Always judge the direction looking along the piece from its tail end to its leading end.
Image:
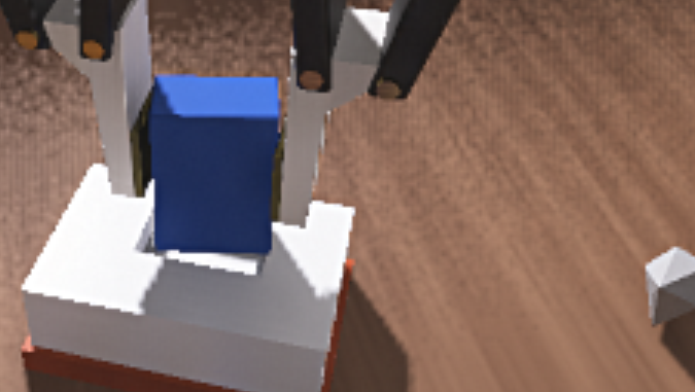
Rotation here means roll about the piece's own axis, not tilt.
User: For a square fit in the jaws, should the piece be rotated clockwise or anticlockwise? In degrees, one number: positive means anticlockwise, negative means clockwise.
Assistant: -13
